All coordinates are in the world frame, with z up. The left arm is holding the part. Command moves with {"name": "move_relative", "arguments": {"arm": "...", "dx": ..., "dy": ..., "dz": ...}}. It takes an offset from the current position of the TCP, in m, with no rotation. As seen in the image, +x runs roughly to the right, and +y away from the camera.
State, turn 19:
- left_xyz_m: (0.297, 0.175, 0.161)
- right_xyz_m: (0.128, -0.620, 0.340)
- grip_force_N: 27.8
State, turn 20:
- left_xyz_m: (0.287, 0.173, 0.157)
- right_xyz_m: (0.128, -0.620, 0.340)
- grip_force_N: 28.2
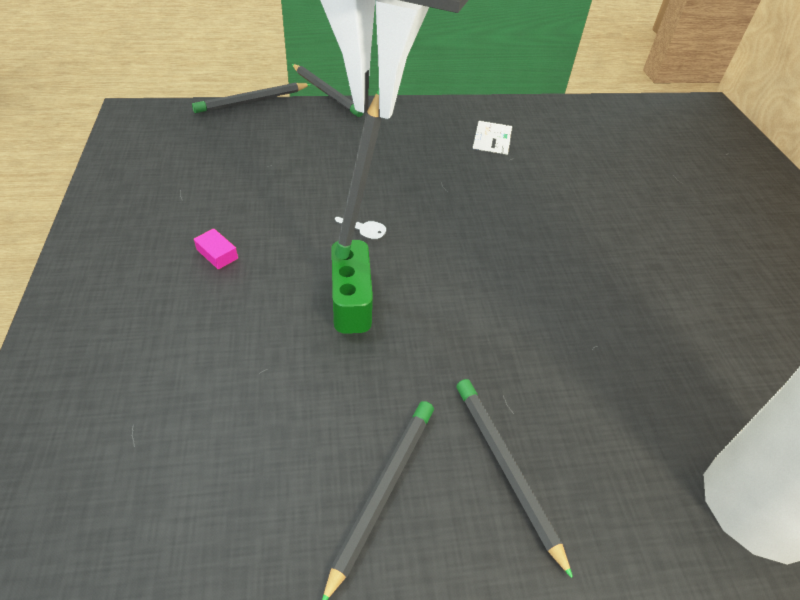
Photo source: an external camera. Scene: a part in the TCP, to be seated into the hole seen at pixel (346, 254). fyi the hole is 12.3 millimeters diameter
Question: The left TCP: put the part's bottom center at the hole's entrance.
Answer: {"name": "move_relative", "arguments": {"arm": "left", "dx": 0.003, "dy": 0.006, "dz": -0.005}}
